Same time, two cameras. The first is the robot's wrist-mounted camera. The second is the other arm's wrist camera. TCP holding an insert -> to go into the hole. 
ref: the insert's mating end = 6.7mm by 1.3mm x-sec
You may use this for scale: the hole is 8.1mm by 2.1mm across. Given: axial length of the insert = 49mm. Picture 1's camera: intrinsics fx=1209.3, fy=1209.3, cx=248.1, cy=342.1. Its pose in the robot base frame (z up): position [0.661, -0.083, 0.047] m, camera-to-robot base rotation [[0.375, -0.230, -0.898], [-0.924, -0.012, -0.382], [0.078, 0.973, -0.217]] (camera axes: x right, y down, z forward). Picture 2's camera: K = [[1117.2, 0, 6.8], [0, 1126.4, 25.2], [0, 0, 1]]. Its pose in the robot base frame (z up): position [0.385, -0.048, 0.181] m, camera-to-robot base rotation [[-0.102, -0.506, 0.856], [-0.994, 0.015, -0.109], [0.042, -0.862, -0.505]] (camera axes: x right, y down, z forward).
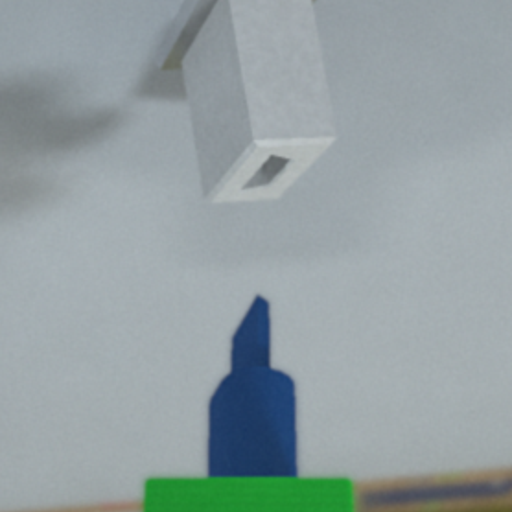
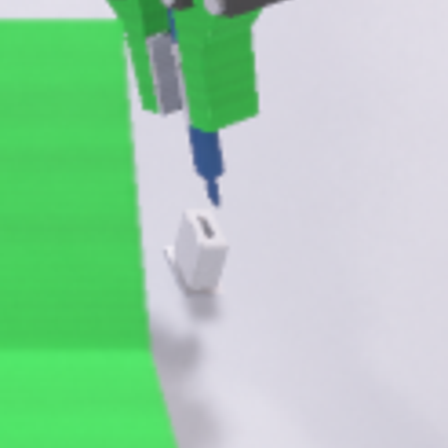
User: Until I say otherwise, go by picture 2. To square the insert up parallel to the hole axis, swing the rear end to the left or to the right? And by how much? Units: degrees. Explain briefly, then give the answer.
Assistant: Tip at x=215, y=202
10 mm back along its center line: x=208, y=160
If it were straight, that would be at x=225, y=166
The difference has a component of 18.1 px to the left
At about 4.66 px/mm, that's 18.1 / 4.66 = 3.9 mm
Its rear end leans asin(3.9 / 10) = 23° that way, so its tip points to the right
Final answer: 23 deg right
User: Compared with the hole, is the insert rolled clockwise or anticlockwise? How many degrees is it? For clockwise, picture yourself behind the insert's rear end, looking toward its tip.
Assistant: 3 deg clockwise
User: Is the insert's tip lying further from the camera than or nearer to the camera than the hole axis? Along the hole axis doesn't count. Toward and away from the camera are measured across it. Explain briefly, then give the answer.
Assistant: Picture 2: tip at x=215, y=202, hole at x=206, y=226
Picture 1: tip at x=251, y=316, hole at x=267, y=174
Let g be the gap along the axis, d the offset away from picture 2's camera, and s the offset to the right in picture 2
s ≈ 0.4 mm
In picture 2 it looks 5.6 mm out along the axis: 0.8 g + 0.6 d = 5.6
In picture 1 it looks 11.0 mm out along the axis: 0.95 g - 0.2 d + 0.24 s = 11.0
Solving: g = 10.5 mm, d = -4.7 mm
Final answer: Nearer
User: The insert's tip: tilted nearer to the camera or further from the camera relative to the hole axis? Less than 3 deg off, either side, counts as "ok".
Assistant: Nearer
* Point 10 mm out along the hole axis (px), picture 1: x=288, y=295
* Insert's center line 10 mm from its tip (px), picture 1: x=251, y=424
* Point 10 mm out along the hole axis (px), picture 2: x=216, y=192
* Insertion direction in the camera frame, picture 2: [-0.13, 0.86, 0.49]
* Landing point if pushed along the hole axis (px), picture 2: x=204, y=239
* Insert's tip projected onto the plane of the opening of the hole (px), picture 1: x=230, y=194
